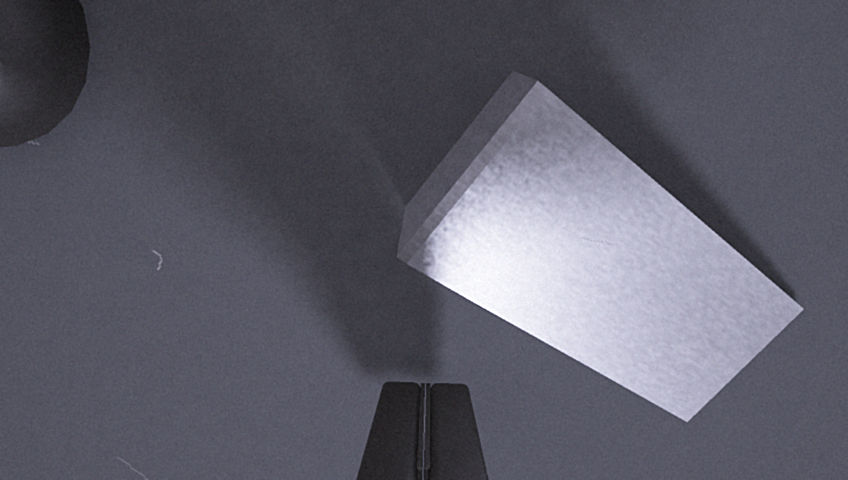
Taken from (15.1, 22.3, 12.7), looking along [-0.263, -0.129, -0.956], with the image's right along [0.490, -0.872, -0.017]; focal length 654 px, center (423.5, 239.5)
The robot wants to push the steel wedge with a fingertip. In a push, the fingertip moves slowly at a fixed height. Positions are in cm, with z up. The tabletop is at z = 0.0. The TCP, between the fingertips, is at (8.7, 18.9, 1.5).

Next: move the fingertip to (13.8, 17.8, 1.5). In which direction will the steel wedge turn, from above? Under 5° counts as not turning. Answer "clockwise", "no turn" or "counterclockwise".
counterclockwise

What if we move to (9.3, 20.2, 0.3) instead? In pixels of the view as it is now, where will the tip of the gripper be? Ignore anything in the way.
(385, 347)
